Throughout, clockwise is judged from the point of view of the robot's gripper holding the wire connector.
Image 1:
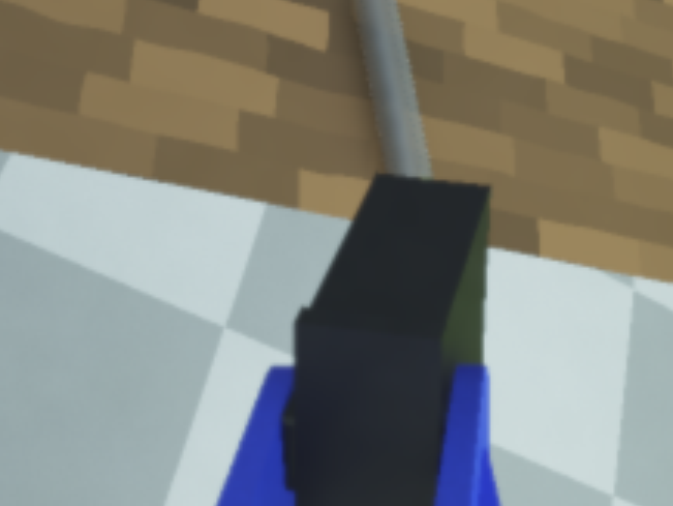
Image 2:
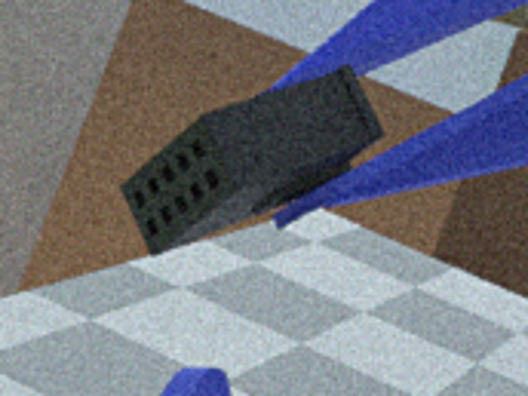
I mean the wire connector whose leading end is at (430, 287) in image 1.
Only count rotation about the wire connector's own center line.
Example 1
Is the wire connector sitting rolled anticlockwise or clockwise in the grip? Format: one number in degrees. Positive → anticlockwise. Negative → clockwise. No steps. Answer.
-4

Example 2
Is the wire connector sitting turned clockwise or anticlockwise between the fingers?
Clockwise
